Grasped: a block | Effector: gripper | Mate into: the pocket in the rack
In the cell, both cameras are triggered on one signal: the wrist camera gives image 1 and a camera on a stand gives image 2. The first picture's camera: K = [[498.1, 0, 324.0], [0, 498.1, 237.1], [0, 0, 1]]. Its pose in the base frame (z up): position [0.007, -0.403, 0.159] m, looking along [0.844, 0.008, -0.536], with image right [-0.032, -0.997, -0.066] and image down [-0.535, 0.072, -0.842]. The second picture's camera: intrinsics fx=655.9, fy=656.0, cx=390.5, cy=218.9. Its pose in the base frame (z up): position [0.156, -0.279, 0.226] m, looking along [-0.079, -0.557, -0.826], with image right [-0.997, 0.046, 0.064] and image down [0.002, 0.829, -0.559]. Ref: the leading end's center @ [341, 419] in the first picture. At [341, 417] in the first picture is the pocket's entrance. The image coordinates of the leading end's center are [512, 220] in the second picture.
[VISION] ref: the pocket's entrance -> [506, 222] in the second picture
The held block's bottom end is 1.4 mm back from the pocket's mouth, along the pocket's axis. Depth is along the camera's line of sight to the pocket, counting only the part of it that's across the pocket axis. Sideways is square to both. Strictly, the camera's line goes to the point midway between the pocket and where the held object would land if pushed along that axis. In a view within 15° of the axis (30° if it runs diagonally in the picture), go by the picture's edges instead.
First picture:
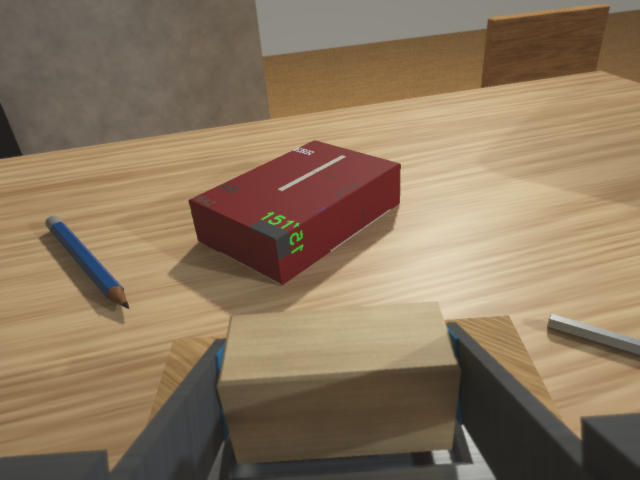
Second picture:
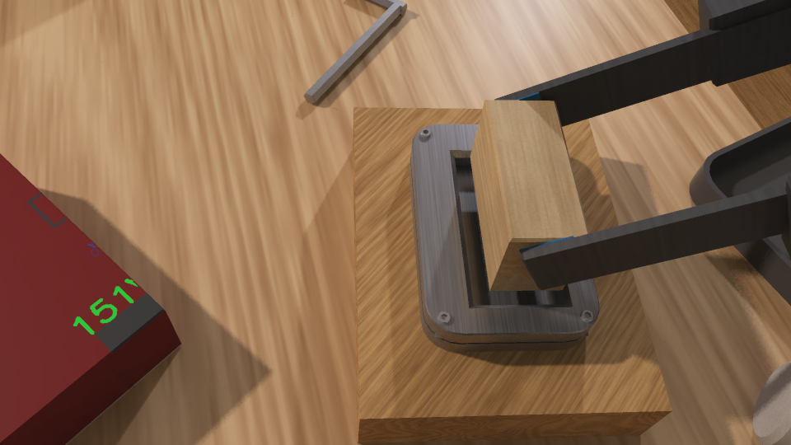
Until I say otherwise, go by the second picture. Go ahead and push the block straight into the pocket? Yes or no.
Yes. It's lined up and straight, so guide it straight in.
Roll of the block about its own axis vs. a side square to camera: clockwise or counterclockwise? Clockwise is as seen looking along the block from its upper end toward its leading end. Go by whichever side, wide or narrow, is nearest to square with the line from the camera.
counterclockwise
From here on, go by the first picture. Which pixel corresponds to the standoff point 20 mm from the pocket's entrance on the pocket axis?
[338, 367]
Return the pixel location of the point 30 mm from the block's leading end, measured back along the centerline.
[336, 340]
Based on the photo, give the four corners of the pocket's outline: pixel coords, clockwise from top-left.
[239, 383], [437, 369], [463, 457], [226, 473]
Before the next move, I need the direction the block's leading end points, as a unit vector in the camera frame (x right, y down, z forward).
[0.07, 0.84, 0.54]
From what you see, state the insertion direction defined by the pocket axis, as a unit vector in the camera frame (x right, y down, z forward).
[0.07, 0.84, 0.54]
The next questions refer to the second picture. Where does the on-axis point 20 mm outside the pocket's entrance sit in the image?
[519, 188]
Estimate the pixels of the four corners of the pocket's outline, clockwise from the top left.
[455, 154], [533, 154], [565, 301], [474, 302]
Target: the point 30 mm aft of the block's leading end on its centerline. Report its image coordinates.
[534, 165]
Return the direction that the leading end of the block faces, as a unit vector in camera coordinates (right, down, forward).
[-0.06, 0.56, 0.83]
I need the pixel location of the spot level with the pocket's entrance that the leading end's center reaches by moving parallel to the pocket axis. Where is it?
[511, 222]
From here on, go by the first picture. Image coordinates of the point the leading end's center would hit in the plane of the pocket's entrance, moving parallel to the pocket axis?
[342, 423]
